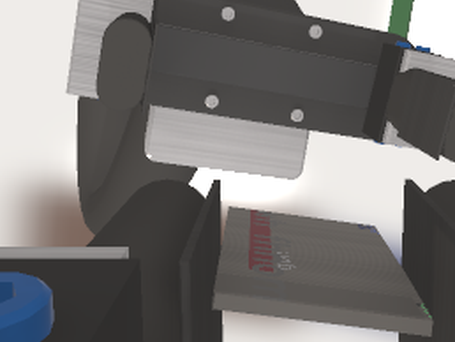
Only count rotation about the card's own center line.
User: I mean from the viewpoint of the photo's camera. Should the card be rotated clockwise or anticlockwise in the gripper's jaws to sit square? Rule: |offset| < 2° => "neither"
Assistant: Anticlockwise

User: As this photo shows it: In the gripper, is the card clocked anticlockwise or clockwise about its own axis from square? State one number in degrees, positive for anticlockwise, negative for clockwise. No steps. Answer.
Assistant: -8

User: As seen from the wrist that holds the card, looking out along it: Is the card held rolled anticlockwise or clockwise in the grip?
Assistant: Clockwise

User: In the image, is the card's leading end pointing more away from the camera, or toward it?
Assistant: Away

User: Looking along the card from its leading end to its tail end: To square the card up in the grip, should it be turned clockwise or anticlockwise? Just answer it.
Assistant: Clockwise
